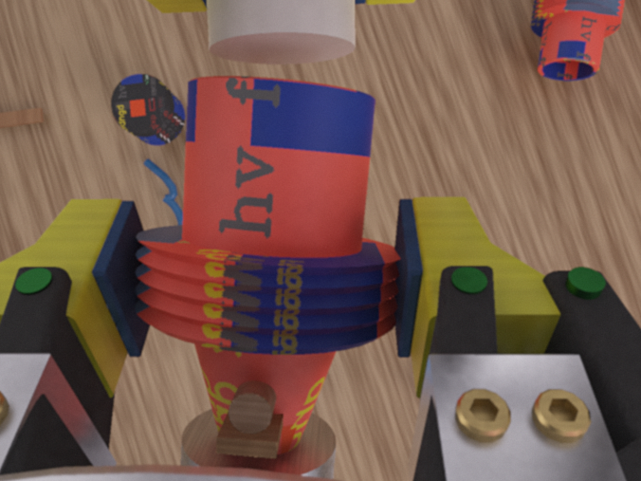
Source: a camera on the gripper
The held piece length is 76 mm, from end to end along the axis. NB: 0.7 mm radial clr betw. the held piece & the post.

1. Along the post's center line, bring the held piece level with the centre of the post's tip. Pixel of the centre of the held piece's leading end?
[281, 45]
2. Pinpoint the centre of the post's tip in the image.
[282, 50]
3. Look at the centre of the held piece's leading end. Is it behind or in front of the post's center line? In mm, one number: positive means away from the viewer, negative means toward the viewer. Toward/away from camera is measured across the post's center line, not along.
-3.8
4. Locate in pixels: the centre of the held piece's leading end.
[283, 91]
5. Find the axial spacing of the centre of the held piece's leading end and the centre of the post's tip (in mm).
7.2
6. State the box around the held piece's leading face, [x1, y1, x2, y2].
[188, 75, 375, 104]
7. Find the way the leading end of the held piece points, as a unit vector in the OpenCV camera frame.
[0.08, -0.98, -0.18]
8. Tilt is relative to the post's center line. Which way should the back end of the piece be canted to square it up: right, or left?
It should be canted right.
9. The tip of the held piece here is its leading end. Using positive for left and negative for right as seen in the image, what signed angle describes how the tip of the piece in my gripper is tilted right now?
-6.1°
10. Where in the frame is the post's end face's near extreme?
[282, 32]
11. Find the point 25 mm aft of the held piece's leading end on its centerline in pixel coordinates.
[273, 243]
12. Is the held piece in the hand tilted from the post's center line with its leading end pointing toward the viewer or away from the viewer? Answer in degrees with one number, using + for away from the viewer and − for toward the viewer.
-1.4
